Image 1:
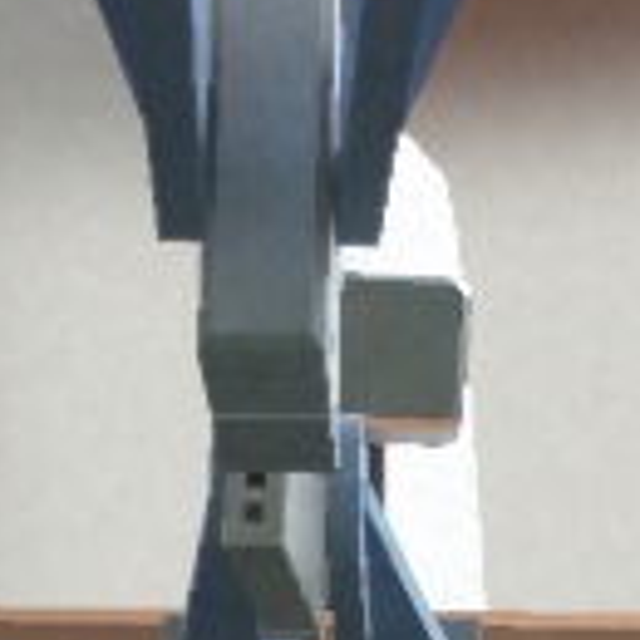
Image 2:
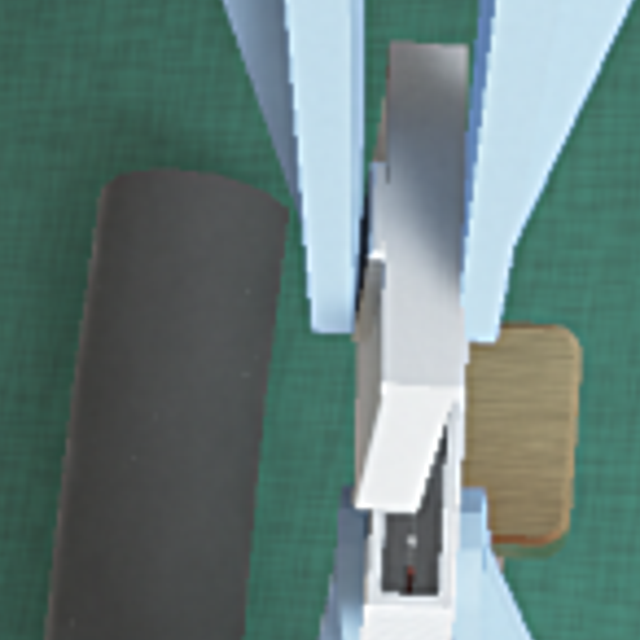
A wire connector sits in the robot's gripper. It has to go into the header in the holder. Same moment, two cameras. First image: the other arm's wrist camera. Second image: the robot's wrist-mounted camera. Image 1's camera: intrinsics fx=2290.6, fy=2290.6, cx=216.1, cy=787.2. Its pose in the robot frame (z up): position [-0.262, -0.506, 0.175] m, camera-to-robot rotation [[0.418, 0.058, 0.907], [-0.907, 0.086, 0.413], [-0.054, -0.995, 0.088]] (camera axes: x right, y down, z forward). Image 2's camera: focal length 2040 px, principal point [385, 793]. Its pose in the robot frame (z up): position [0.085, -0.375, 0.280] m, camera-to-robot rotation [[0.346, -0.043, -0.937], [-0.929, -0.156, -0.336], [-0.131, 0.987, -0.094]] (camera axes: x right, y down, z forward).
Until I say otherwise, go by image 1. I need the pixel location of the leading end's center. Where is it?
[261, 398]

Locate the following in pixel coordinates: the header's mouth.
[285, 293]

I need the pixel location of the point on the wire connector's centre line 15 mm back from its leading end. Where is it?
[285, 462]

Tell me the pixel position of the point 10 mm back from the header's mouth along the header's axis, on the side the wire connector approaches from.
[291, 346]

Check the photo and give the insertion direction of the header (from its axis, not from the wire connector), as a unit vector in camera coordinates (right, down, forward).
[-0.08, -0.23, -0.97]

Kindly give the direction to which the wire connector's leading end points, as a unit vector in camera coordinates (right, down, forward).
[-0.17, -0.23, -0.96]

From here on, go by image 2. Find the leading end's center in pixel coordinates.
[387, 366]

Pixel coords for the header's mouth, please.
[416, 463]

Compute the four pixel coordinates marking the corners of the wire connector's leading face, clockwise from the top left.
[360, 225], [421, 229], [416, 512], [353, 509]

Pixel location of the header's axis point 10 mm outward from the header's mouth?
[419, 421]

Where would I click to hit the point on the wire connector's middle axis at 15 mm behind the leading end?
[408, 284]

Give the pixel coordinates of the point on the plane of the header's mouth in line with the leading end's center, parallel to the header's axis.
[384, 463]

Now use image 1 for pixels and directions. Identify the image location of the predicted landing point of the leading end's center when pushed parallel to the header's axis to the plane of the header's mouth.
[245, 291]

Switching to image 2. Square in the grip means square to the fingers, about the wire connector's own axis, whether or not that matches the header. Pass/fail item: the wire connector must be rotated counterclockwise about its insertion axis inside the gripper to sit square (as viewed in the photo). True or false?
False

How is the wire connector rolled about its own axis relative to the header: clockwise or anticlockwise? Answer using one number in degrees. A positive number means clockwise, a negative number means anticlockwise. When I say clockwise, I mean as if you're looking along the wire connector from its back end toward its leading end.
-2

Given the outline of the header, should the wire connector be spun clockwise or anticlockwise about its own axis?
Clockwise

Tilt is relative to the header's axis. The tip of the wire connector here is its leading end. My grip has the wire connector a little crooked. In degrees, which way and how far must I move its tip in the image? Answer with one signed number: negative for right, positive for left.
-5°

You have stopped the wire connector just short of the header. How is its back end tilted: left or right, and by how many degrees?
Right, 5°

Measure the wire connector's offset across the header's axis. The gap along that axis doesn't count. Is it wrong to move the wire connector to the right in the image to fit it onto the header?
No

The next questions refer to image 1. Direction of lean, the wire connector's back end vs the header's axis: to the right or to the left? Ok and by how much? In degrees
5° right
